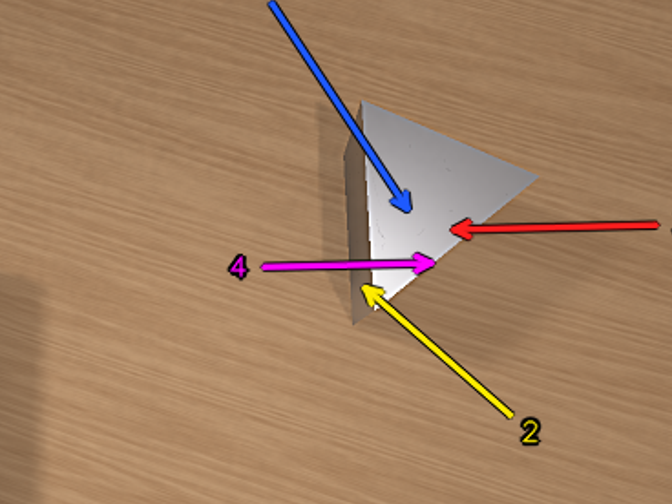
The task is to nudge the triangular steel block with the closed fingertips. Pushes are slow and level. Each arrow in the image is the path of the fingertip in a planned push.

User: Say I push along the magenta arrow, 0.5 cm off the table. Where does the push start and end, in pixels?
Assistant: From (264, 267) to (430, 263)

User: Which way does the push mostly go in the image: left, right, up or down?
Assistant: right

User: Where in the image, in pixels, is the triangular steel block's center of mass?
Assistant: (407, 214)

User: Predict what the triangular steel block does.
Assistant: It slides, and turns counterclockwise by about 60° (seen from above).
